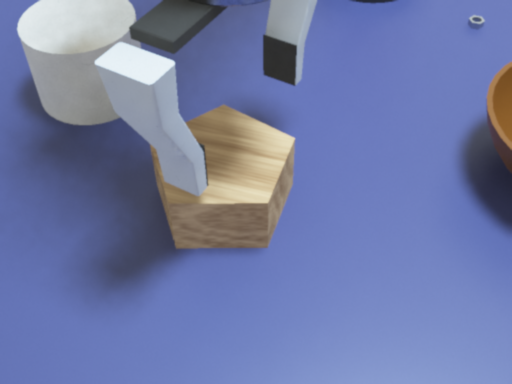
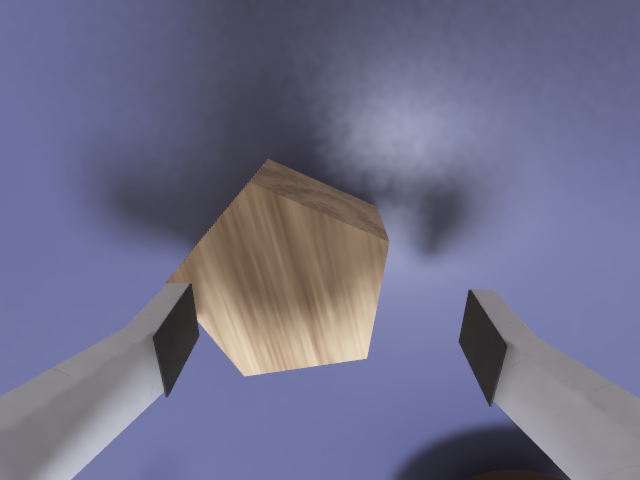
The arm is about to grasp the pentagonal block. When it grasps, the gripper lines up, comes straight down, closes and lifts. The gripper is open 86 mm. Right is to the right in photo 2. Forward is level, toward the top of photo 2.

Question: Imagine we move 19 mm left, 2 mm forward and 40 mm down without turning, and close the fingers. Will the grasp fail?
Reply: No.
